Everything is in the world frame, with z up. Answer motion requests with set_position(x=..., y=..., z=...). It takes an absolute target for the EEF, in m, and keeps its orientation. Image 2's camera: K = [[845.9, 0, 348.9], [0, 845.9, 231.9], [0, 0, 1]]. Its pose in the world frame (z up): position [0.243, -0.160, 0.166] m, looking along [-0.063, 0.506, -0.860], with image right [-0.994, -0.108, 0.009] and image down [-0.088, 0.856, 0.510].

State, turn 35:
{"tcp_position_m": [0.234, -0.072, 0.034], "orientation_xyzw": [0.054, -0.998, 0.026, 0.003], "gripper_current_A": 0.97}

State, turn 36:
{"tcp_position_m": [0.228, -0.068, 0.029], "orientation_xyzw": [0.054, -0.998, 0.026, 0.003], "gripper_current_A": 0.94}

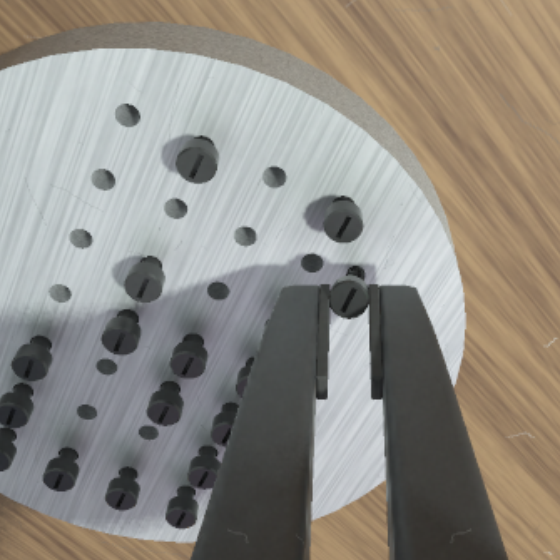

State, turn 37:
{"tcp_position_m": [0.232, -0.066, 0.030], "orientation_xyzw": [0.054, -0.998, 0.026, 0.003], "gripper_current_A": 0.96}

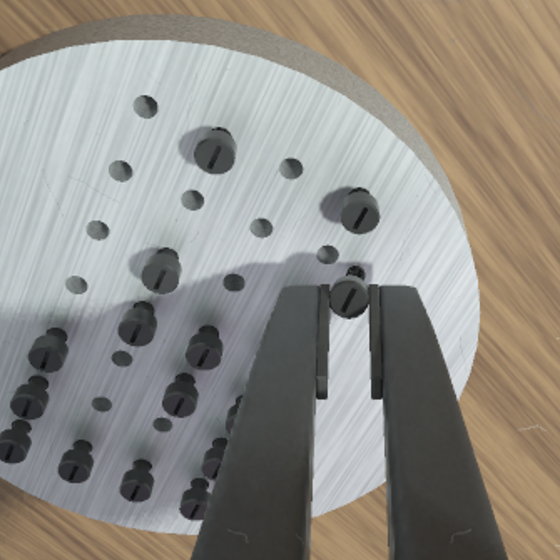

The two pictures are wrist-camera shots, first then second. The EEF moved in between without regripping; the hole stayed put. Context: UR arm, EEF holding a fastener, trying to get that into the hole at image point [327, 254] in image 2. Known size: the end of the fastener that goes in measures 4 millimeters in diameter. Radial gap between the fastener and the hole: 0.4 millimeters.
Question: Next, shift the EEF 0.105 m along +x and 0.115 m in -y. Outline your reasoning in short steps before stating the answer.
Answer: Now at [0.232, -0.066, 0.030]
Move by [0.105, -0.115, 0.000]
x: 0.232 + 0.105 = 0.337
y: -0.066 - 0.115 = -0.181
z: 0.030 + 0.000 = 0.030
=> set_position(x=0.337, y=-0.181, z=0.030)

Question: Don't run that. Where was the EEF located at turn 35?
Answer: [0.234, -0.072, 0.034]
